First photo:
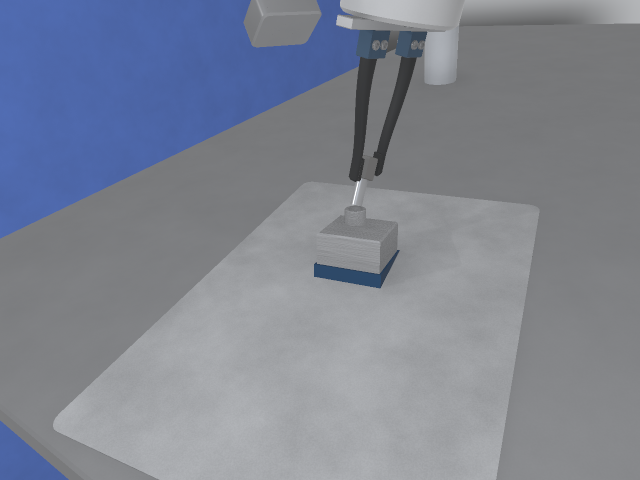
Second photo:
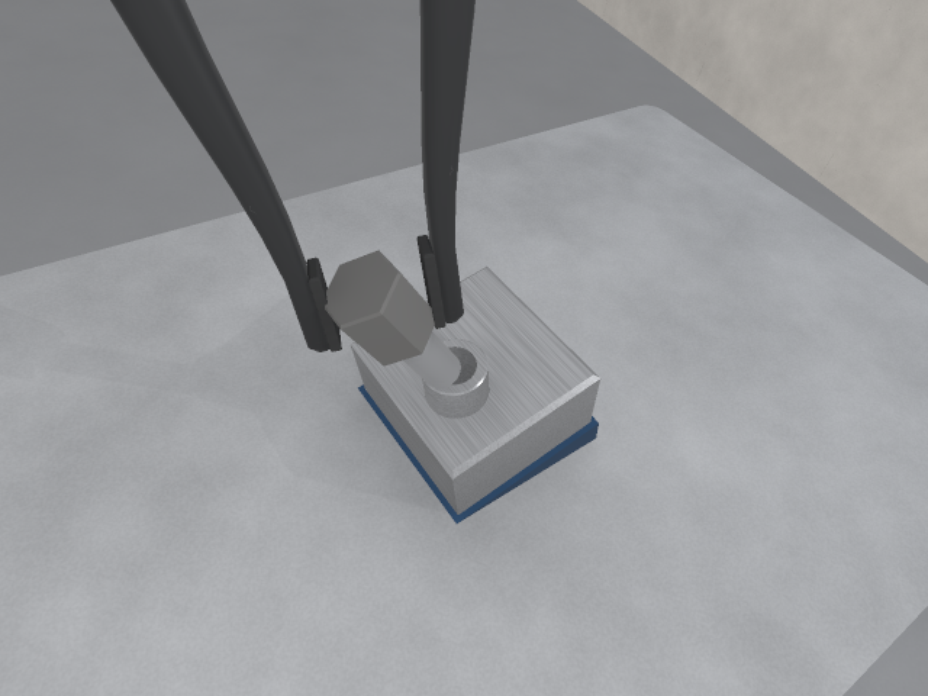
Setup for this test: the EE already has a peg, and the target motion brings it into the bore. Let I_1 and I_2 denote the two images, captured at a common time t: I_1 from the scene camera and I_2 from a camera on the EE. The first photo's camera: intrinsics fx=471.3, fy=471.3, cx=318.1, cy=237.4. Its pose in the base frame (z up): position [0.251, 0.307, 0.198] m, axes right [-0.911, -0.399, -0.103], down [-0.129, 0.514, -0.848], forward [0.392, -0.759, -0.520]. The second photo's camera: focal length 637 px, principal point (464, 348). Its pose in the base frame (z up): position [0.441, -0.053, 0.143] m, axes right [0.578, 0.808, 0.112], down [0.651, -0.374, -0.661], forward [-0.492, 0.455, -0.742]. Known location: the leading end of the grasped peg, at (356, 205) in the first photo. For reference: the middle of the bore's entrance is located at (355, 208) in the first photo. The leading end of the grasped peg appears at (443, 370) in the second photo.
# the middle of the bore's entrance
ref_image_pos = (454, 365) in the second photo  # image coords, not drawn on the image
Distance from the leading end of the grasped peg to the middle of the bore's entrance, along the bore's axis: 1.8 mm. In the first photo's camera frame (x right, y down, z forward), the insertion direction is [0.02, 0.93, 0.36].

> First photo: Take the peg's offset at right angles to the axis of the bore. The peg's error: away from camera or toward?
Away from the camera.

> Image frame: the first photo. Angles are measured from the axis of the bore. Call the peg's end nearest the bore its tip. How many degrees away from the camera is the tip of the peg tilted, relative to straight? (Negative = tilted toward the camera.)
-17°

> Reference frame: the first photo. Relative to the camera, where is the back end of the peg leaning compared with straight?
Away from the camera

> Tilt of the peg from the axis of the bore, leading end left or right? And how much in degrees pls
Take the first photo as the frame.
13° left

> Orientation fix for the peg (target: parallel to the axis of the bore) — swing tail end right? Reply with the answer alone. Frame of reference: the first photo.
No
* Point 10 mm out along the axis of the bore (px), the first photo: (355, 195)
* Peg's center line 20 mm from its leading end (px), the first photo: (362, 179)
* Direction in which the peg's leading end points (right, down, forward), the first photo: [-0.22, 0.97, 0.09]
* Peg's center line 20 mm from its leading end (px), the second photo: (403, 331)
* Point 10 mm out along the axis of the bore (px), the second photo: (451, 340)
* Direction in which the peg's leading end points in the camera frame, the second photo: [0.39, 0.44, 0.81]
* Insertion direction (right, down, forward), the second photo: [0.05, 0.57, 0.82]
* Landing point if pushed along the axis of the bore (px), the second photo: (443, 375)
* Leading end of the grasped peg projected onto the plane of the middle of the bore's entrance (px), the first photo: (356, 207)

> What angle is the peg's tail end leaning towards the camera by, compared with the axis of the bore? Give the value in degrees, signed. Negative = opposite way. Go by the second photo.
4

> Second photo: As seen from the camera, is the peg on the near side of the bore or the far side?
near

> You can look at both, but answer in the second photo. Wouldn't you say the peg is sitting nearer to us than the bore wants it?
Yes
